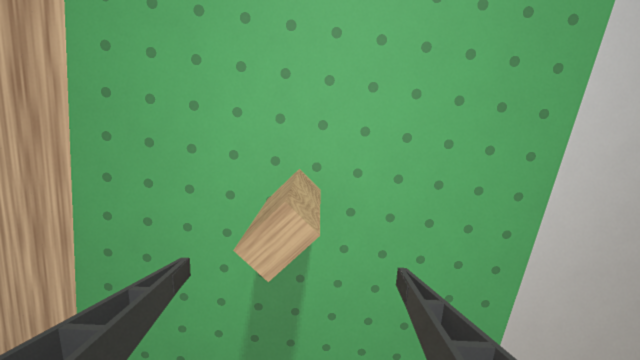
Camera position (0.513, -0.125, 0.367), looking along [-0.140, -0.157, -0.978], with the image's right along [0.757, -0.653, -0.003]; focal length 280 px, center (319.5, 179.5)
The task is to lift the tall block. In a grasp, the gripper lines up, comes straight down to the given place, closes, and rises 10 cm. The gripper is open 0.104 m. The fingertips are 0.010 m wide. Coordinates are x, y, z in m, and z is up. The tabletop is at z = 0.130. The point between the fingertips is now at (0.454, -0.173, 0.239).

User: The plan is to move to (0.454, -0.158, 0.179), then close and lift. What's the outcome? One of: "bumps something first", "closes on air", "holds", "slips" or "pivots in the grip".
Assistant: holds

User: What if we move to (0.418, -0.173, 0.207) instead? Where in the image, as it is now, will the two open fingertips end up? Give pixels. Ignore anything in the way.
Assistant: (173, 274) and (338, 282)

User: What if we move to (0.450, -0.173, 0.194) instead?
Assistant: (217, 235) and (373, 242)

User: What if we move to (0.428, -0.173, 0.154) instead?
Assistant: (215, 232) and (343, 238)

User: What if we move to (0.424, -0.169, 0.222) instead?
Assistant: (163, 278) and (344, 286)
